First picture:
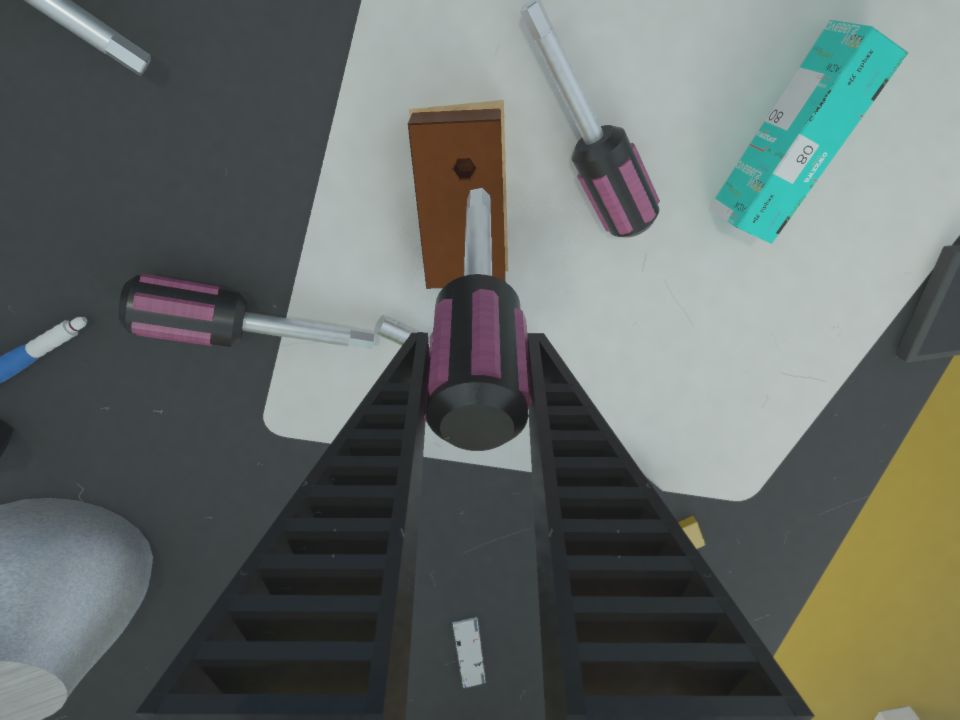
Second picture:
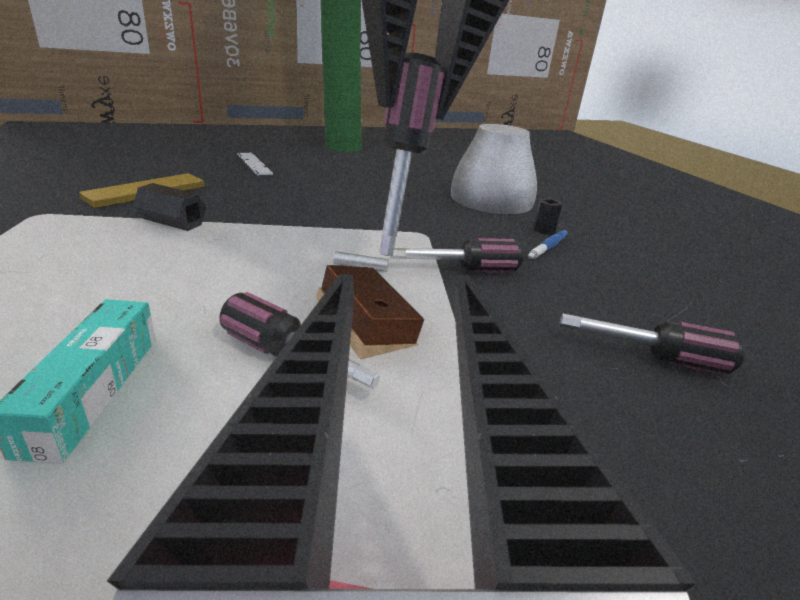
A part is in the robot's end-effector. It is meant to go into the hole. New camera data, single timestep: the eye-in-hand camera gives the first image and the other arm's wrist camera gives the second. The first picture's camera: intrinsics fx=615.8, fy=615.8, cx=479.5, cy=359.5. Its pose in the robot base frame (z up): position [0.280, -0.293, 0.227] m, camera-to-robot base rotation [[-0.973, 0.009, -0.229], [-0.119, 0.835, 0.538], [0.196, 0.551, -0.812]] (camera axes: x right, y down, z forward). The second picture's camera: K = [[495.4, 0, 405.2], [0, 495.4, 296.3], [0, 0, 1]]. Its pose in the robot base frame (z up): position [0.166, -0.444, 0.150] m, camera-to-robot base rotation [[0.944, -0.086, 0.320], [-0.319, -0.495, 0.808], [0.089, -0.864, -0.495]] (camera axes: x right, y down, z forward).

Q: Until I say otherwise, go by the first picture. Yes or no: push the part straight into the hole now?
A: No. Swing the part's back end 2.1° to the left and 9.7° nearer to the camera, pivoting on its tip. Turn it 9.2° clockwise, as seen from its back end. Shift the part 5.5 mm to the left and 0.7 mm further from the camera. Then guide it straight in.

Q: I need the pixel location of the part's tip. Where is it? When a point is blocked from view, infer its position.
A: [478, 197]

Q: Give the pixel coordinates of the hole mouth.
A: [464, 169]

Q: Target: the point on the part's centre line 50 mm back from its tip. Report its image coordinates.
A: [477, 301]

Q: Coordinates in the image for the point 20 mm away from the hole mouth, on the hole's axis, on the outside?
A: [461, 189]

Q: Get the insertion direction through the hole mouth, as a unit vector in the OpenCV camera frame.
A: [0.02, -0.57, 0.82]

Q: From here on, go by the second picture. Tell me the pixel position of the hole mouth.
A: [381, 303]

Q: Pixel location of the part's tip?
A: [385, 254]

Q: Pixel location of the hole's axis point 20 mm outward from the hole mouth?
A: [391, 268]

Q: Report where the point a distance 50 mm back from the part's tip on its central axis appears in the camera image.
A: [404, 150]

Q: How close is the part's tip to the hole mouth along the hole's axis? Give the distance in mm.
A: 27.1 mm

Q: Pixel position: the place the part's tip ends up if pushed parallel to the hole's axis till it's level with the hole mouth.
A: [372, 302]

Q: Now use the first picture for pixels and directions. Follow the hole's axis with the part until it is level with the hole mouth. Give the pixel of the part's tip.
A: [480, 169]
